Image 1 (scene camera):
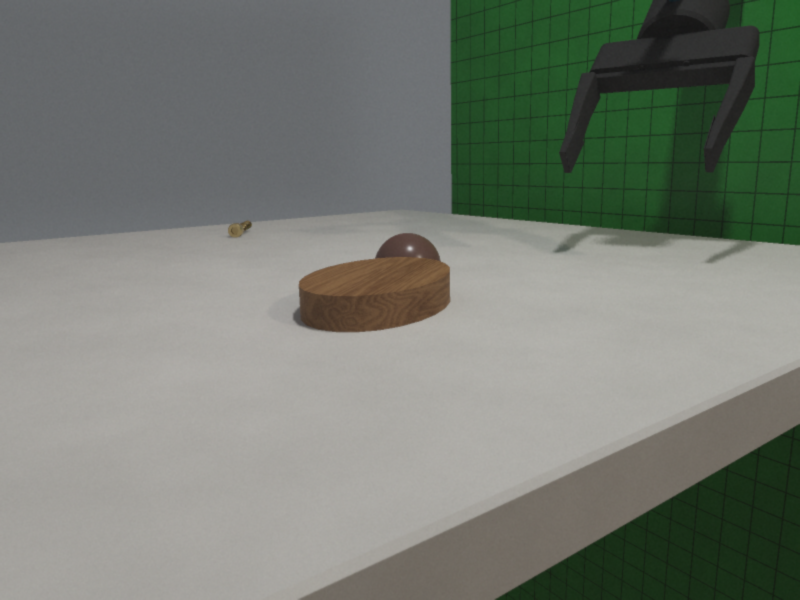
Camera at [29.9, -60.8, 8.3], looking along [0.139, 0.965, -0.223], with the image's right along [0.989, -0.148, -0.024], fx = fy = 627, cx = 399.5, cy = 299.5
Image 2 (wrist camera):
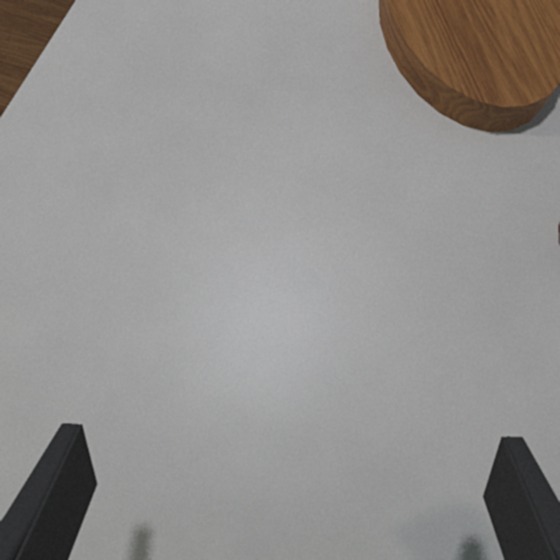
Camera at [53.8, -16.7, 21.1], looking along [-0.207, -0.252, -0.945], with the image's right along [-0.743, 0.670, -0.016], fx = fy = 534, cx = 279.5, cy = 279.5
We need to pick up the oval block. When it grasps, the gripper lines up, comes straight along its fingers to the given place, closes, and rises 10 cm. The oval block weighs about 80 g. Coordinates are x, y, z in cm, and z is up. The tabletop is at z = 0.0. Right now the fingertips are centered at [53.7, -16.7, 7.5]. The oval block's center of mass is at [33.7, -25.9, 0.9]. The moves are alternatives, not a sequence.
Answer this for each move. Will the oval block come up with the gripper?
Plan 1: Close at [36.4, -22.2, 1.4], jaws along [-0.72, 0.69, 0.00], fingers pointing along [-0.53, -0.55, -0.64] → No.
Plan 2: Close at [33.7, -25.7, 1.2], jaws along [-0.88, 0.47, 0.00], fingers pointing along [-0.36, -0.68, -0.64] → Yes.
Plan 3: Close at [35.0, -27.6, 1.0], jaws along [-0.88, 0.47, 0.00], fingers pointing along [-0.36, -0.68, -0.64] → No.
